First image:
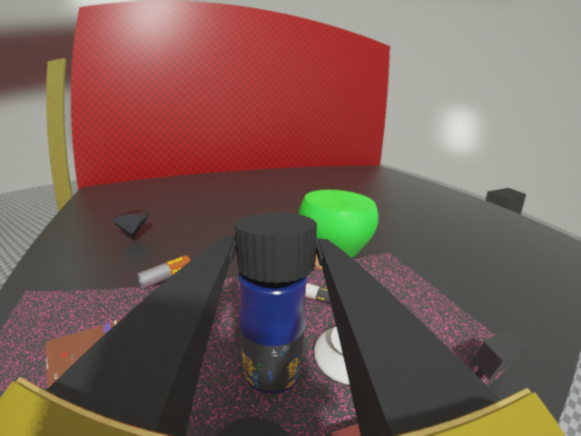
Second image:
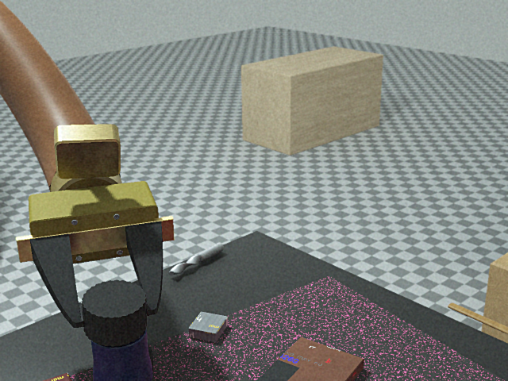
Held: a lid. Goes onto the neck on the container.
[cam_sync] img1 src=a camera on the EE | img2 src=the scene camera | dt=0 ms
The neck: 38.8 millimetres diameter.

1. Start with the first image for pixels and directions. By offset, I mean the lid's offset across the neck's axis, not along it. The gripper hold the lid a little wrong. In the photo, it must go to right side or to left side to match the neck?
Left side
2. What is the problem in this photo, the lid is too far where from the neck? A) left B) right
B
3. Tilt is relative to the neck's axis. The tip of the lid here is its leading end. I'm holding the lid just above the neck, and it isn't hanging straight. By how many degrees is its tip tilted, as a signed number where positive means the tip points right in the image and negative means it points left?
2°
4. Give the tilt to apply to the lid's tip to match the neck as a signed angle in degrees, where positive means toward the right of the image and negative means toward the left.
-2°
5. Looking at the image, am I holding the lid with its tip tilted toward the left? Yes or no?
No
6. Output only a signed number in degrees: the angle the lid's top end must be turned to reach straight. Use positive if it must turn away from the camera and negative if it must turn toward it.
-6
